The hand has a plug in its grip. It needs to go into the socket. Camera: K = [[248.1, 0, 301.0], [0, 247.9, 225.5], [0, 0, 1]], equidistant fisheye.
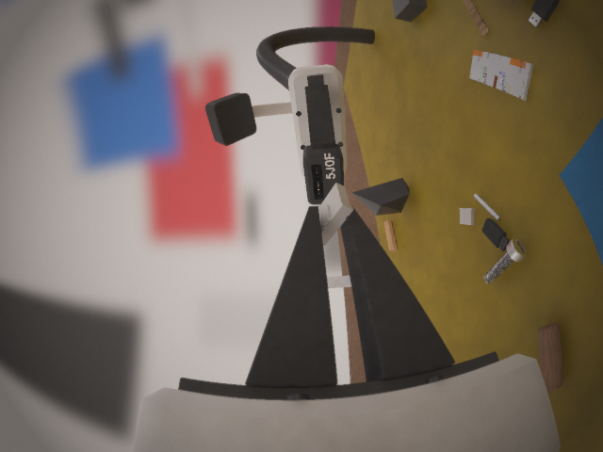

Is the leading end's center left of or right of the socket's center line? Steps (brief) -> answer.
Leading end at (328, 201), socket at (317, 182)
Gap along the axis ≈ 19.2 mm
Pushed straight in, it lands at (326, 182)
Its miss has a component of 8.8 px right
Scale that way ≈ 1.68 px/mm
Offset = 8.8 / 1.68 = 5.2 mm
Answer: right
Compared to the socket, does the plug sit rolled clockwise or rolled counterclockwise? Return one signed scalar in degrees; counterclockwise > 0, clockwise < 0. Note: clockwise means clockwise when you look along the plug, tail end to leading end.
-34
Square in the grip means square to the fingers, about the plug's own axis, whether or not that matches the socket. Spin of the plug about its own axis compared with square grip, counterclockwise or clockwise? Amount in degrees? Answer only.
clockwise, 26 degrees
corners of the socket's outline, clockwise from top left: (310, 164), (321, 164), (324, 198), (314, 199)
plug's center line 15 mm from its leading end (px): (331, 219)
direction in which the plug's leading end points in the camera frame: [-0.02, -0.66, 0.75]
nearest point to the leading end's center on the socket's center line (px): (318, 201)
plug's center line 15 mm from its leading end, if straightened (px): (330, 219)
